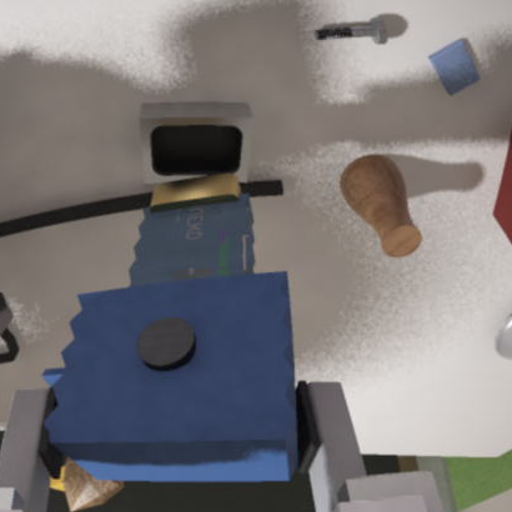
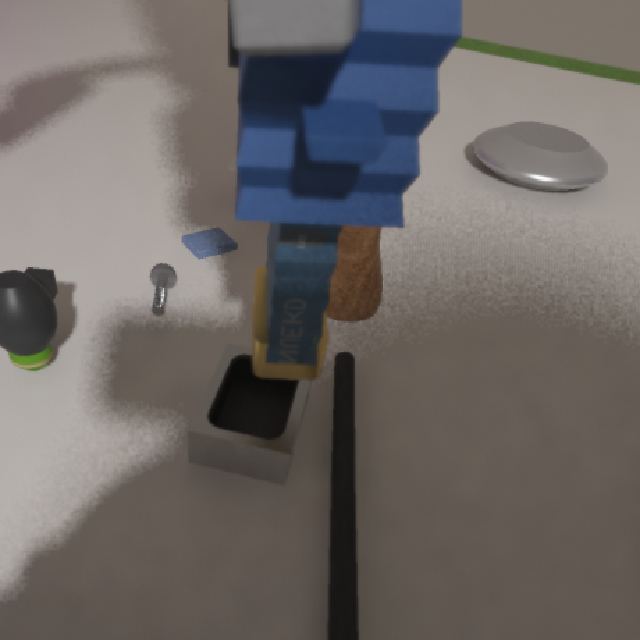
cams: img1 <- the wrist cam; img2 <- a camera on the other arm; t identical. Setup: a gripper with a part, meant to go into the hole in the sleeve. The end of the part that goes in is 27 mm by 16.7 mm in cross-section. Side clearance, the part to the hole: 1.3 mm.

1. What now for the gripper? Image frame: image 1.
Tilt the part's tail end 6° right, pivoting on its tip. Roll it 14° clockwise, as seen from its tail end. Shift the part 6.0 mm closer to the camera. Then guide it straight in.

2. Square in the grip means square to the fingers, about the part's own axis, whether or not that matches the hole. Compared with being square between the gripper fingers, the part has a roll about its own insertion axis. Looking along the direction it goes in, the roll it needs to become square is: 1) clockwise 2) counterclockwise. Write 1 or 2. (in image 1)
1

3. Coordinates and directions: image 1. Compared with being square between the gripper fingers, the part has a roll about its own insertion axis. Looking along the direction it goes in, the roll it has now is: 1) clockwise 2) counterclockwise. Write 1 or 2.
2
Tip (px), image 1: (200, 197)
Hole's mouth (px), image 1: (196, 151)
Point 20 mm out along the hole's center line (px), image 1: (199, 181)
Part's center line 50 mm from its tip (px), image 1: (189, 315)
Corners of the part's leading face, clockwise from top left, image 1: (155, 184), (235, 171), (243, 210), (168, 220)
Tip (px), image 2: (285, 341)
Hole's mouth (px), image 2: (256, 393)
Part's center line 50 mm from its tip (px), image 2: (310, 144)
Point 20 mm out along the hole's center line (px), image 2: (262, 337)
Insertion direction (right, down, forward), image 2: [-0.07, 0.69, 0.72]
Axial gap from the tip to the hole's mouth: 20.2 mm
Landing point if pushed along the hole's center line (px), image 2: (277, 398)
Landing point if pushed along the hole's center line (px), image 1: (196, 165)
